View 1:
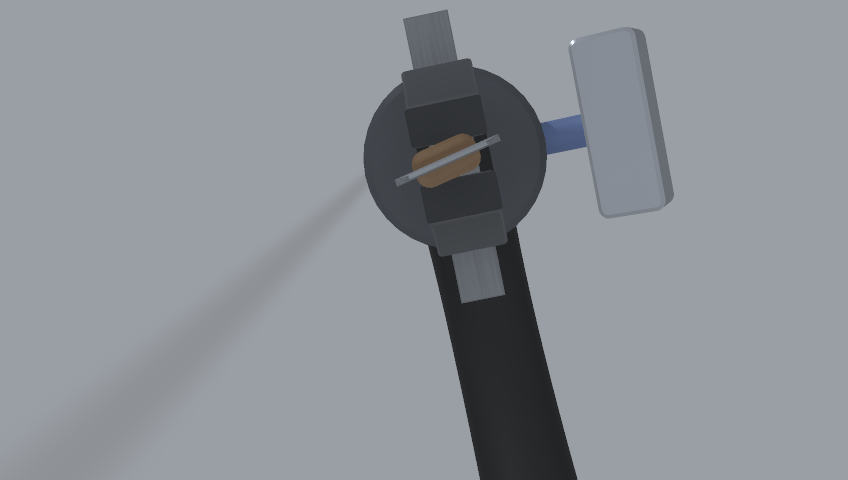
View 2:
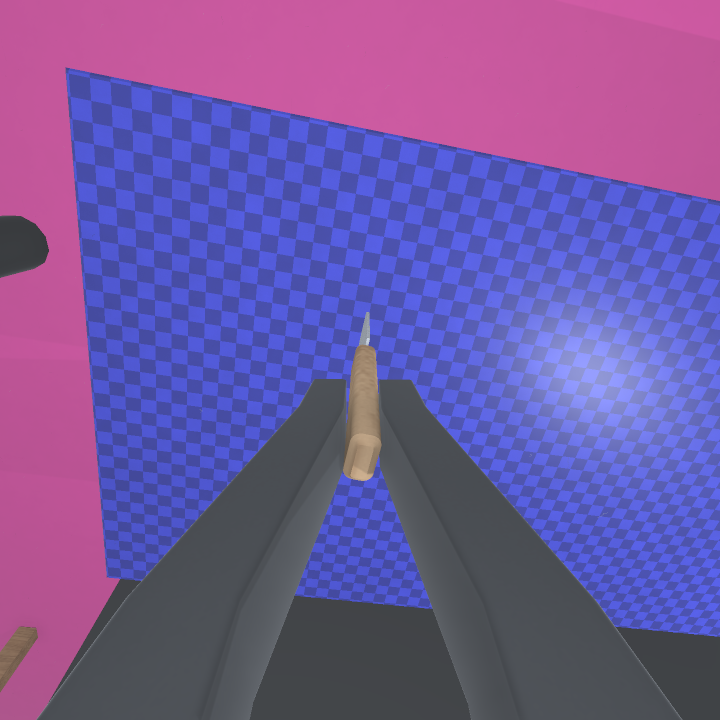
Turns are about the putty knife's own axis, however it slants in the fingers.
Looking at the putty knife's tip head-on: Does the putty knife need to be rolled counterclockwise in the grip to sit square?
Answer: No

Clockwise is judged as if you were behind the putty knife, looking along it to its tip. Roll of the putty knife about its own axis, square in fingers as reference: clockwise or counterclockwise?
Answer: Clockwise

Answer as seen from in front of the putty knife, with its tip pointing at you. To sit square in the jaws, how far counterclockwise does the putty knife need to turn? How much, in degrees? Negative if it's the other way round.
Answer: -12

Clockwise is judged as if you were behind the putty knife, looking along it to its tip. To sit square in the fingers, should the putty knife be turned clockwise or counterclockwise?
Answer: Counterclockwise
